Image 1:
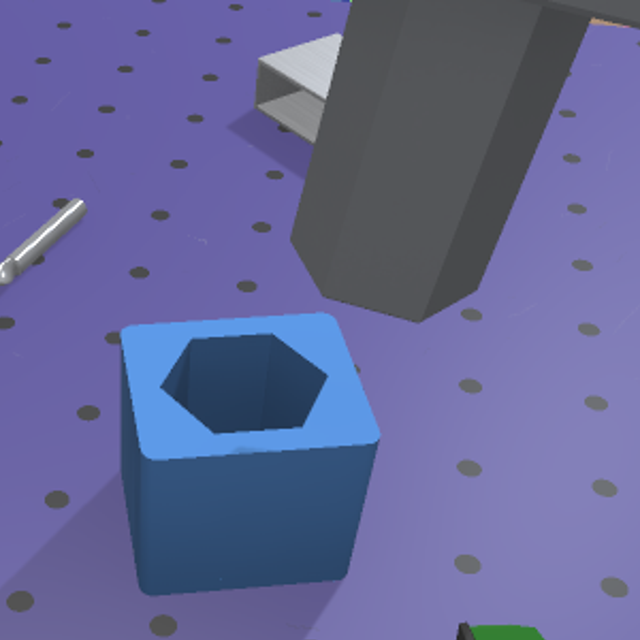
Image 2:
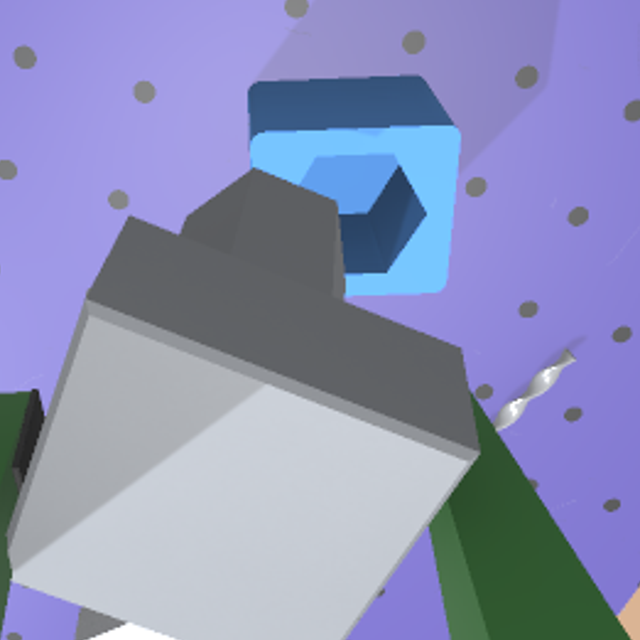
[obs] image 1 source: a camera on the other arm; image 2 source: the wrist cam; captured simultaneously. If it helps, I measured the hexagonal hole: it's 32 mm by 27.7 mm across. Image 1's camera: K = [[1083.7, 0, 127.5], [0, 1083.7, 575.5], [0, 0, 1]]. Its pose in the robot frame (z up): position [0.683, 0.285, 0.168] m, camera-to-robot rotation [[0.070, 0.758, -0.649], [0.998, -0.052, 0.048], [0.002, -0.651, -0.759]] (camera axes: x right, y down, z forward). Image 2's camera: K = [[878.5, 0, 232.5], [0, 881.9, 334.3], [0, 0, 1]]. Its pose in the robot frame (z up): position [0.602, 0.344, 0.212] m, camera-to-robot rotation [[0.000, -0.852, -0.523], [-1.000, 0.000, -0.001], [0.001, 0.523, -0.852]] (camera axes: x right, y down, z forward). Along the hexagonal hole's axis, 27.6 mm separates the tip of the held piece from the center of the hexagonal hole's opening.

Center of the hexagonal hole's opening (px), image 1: (244, 381)
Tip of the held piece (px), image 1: (381, 268)
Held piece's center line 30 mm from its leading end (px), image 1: (442, 87)
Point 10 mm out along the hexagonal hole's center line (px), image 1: (249, 337)
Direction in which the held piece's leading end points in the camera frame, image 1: [-0.12, 0.66, 0.74]
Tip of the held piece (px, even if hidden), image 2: (267, 246)
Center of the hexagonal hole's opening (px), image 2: (352, 216)
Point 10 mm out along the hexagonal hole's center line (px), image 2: (358, 236)
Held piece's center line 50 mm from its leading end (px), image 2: (235, 410)
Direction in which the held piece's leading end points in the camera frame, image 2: [0.12, -0.53, 0.84]
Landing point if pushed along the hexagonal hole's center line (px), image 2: (262, 189)
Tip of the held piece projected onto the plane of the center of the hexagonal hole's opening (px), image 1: (354, 398)

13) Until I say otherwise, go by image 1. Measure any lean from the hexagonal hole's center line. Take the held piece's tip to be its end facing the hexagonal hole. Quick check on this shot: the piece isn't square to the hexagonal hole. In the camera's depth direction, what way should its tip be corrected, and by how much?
Away from the camera, 2.5°

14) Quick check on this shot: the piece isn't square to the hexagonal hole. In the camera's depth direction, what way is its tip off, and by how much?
Toward the camera, 2.5°

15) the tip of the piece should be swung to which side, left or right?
right

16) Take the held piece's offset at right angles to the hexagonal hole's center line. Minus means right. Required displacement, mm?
20.5 mm

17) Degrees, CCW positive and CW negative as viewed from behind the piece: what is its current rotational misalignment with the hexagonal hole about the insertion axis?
-23.3°

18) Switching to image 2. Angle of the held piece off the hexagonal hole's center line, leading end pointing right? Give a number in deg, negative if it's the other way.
6.9

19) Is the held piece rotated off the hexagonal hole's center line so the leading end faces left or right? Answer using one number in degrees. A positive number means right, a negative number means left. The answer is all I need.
6.9
